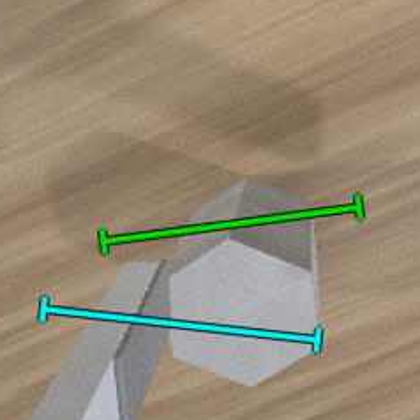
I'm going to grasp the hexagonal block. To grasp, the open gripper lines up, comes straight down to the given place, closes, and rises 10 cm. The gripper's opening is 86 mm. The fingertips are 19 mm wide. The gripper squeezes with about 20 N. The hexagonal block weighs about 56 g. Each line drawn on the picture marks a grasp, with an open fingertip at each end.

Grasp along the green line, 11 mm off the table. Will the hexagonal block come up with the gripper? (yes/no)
yes
